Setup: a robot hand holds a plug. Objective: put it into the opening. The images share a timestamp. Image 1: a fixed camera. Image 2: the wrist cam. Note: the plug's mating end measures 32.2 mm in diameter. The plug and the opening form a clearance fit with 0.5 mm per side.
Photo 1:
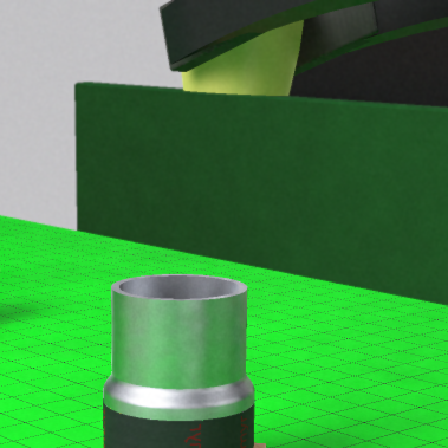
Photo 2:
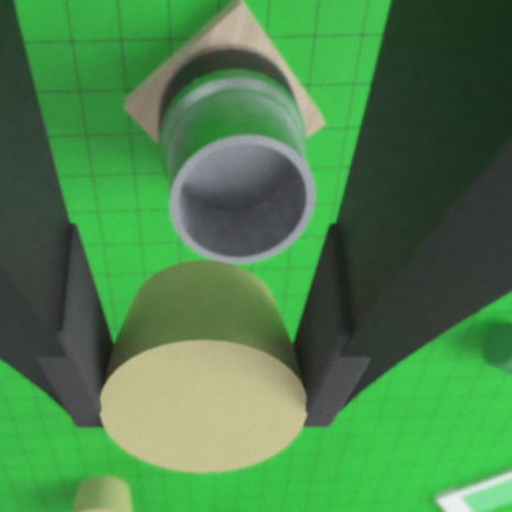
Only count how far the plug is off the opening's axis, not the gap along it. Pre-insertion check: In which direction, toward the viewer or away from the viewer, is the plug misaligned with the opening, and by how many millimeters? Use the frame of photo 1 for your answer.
Away from the viewer, 2.8 mm
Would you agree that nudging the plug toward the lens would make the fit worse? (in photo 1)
No
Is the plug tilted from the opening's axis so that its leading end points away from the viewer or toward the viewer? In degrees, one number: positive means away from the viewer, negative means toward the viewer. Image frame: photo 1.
-2
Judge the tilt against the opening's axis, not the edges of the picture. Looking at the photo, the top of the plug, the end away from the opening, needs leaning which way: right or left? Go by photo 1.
left
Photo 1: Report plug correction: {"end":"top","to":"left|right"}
{"end":"top","to":"left"}
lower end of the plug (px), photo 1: [236, 93]
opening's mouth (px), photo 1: [179, 286]
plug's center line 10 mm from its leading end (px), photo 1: [238, 54]
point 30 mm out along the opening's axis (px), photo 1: [179, 176]
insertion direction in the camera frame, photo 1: [-0.01, 0.96, 0.29]
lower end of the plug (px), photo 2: [203, 319]
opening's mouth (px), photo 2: [242, 204]
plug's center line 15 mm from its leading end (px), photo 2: [203, 377]
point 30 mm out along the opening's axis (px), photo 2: [255, 277]
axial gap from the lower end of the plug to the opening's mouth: 52.0 mm
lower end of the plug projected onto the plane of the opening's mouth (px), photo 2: [192, 178]
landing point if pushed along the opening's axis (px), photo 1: [233, 285]
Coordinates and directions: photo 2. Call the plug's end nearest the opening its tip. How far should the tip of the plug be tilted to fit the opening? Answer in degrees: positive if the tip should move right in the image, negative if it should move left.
-3°
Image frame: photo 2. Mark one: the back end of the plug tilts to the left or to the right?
left
